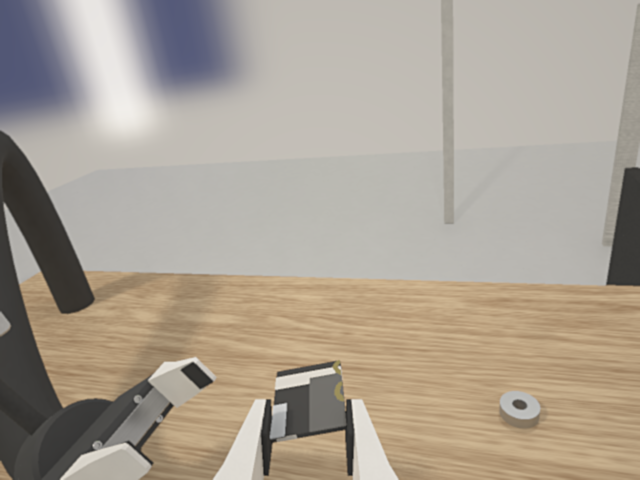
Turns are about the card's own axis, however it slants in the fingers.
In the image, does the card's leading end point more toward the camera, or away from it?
away
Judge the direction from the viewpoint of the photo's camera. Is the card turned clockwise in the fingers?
no
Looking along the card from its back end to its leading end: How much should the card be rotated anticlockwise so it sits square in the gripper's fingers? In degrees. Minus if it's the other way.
-12
